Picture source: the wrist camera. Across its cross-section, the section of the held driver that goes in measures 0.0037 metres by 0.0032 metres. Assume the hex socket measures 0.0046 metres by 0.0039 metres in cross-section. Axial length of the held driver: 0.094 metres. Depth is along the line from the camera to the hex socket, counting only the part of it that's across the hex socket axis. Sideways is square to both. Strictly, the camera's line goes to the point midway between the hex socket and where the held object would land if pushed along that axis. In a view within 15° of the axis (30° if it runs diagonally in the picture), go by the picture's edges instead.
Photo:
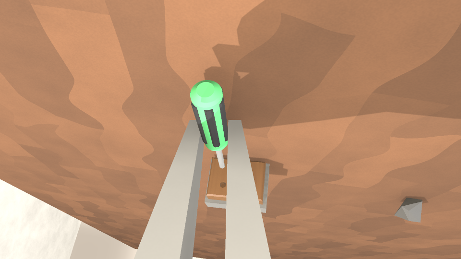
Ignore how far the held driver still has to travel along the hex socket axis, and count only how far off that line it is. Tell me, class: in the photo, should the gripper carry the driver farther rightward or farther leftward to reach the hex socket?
It should carry it farther leftward.
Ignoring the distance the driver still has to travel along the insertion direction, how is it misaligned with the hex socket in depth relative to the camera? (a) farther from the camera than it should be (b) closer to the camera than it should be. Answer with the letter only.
a
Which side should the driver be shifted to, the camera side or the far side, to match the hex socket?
The camera side, 9.1 mm.
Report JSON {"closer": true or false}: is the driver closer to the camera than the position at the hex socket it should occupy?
{"closer": false}
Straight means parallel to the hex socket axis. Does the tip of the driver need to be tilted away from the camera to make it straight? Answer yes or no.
no
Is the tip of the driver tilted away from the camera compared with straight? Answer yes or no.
yes
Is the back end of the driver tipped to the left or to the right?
right
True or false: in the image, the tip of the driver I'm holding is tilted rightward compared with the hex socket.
False
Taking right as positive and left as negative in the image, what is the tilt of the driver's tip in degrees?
-2°
